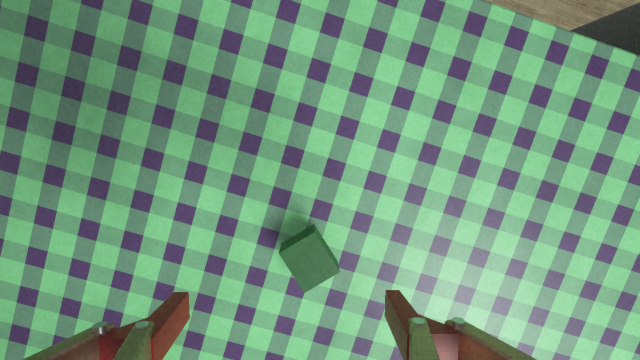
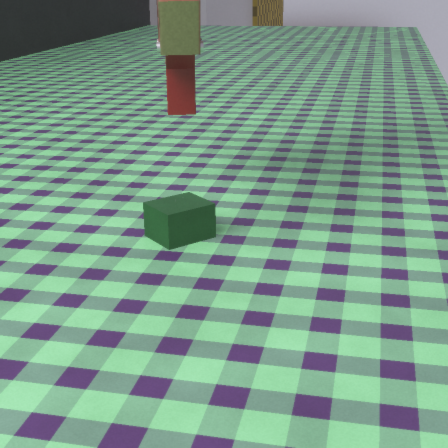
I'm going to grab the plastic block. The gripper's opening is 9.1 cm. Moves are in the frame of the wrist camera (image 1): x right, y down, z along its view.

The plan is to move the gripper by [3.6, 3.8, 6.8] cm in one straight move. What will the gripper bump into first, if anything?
Nothing
